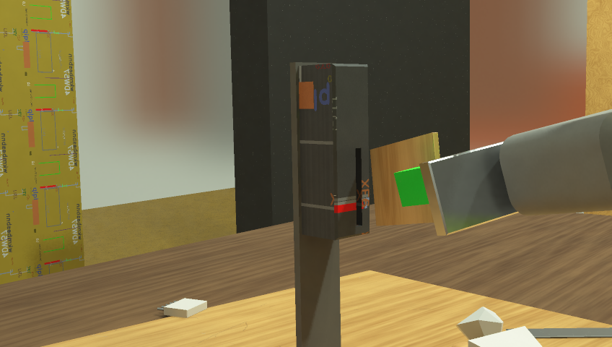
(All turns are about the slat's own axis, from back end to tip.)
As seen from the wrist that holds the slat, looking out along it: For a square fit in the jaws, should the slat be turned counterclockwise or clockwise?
counterclockwise

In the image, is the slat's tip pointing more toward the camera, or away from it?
away

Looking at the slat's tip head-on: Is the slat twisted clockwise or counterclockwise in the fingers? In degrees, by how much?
counterclockwise, 10.7 degrees

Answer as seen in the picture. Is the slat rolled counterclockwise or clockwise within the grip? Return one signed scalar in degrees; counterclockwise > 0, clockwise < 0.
-10.7

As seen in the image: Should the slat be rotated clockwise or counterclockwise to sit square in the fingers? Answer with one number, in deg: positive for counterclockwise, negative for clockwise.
+10.7
